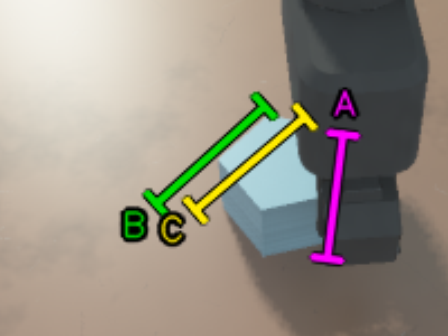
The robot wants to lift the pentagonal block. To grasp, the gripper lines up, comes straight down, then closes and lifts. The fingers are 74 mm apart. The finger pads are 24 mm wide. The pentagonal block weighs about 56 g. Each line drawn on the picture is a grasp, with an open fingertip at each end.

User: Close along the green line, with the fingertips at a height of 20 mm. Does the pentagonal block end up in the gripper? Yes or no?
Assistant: No
